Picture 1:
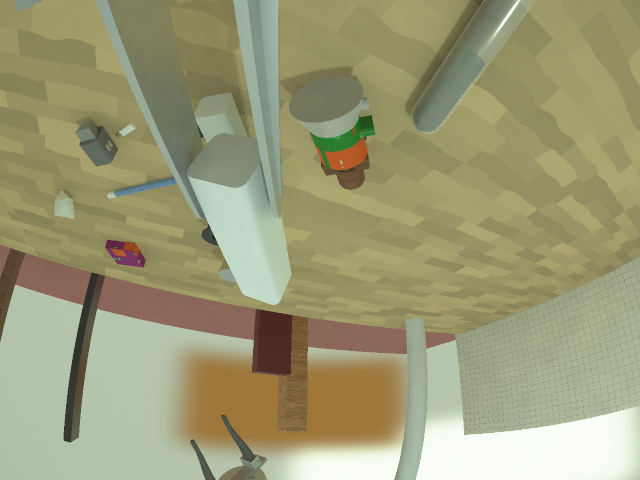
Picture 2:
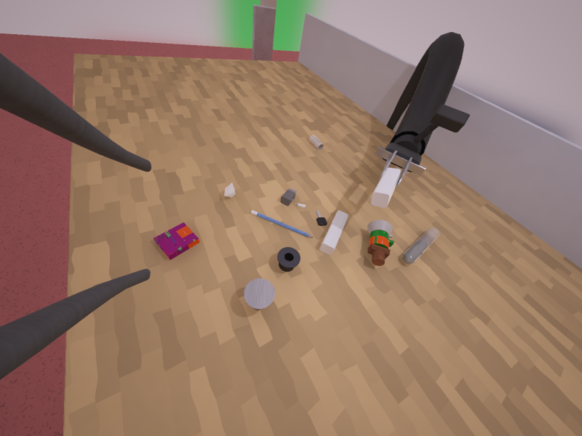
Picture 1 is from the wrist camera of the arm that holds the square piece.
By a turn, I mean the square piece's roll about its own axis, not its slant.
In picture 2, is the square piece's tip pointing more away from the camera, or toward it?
toward
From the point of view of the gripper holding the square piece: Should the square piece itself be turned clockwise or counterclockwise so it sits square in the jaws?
counterclockwise
